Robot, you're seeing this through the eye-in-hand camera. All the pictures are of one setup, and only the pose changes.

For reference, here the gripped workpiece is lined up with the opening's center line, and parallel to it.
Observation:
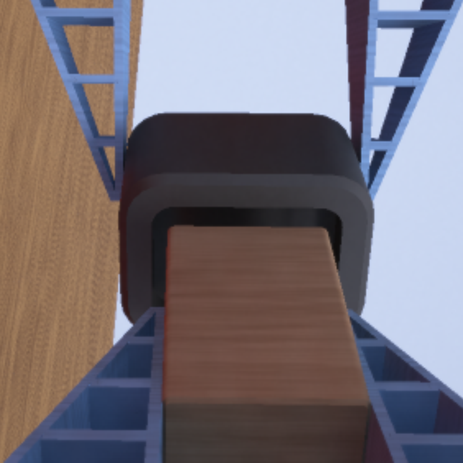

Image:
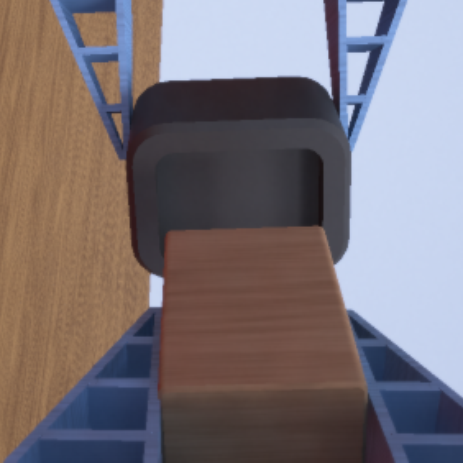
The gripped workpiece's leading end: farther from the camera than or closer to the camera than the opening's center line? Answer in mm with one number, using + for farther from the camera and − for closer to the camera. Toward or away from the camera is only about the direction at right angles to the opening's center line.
1.1
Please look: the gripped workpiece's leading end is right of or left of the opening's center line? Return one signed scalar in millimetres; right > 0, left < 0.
-0.3
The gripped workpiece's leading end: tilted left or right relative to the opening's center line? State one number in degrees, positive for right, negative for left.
0.0
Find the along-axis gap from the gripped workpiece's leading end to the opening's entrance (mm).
22.9 mm

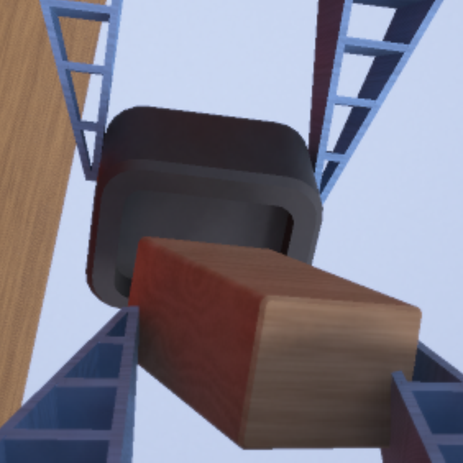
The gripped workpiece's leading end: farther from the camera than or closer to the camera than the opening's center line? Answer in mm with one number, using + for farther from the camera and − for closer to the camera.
-3.4
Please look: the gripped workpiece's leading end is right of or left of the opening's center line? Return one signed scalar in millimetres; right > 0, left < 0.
-0.8
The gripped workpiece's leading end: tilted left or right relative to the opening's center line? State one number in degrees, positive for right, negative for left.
-27.2
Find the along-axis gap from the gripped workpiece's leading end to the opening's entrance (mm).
18.7 mm
